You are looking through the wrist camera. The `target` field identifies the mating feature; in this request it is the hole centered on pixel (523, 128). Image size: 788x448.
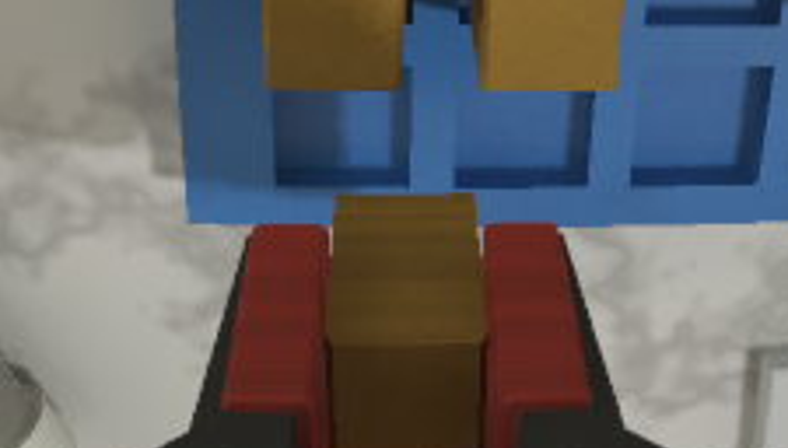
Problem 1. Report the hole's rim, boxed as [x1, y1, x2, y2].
[452, 66, 597, 188]
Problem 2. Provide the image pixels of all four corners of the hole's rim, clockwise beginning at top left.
(456, 66), (597, 66), (587, 187), (452, 188)
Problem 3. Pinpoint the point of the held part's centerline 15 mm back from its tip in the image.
(406, 325)
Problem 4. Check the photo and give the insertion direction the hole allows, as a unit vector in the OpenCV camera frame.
[-0.02, -0.34, 0.94]
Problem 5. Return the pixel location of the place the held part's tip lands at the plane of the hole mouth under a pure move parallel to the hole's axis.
(403, 136)
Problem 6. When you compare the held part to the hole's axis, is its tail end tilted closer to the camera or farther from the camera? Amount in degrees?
0 degrees
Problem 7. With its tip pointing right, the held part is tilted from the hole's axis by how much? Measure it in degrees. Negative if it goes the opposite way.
0
